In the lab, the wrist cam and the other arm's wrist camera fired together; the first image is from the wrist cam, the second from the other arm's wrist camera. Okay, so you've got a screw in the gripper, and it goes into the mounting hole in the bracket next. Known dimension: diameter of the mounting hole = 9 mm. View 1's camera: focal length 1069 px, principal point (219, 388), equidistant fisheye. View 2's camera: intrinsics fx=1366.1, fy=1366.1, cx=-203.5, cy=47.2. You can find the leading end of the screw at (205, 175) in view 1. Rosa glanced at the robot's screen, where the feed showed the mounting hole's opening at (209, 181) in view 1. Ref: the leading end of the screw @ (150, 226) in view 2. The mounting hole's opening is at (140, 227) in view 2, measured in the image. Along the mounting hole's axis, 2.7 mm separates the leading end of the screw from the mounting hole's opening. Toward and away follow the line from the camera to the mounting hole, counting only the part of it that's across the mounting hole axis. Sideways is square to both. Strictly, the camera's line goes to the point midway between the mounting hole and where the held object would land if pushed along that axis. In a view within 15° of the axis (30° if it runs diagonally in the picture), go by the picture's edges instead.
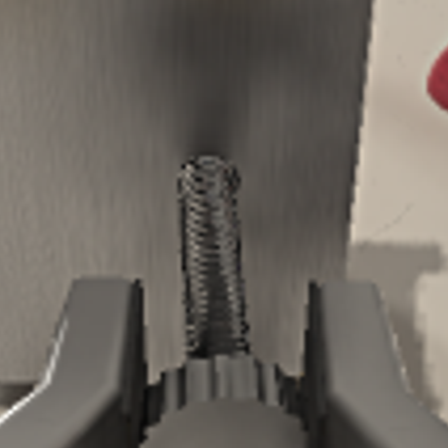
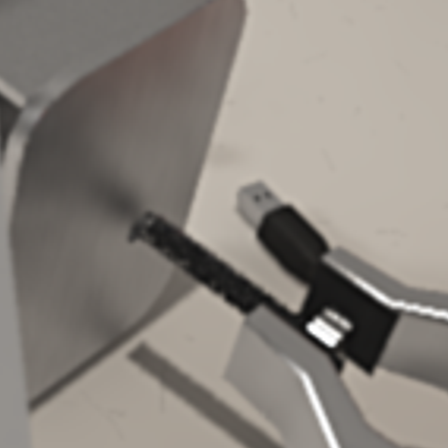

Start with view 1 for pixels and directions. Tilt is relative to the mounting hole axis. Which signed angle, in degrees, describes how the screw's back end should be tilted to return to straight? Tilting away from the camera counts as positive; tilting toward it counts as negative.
-3°

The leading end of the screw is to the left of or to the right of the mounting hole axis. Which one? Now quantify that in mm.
left, 0.6 mm

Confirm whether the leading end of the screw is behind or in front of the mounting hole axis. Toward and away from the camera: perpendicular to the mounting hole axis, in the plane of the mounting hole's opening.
in front

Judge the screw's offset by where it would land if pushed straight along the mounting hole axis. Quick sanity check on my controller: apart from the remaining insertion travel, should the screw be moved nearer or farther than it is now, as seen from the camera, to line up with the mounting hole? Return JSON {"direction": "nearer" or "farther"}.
{"direction": "farther"}

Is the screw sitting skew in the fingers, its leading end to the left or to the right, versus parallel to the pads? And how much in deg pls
left, 4 degrees

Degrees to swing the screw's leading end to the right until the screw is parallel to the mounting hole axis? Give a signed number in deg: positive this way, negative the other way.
4

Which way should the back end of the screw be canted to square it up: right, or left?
It should be canted left.
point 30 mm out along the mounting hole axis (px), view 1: (203, 323)
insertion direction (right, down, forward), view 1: [0.01, -0.73, 0.68]
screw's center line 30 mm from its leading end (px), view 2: (259, 306)
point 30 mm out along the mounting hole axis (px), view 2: (243, 305)
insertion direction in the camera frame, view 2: [-0.62, -0.51, 0.59]
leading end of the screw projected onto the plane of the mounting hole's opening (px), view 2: (141, 219)
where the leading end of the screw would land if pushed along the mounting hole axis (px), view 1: (205, 164)
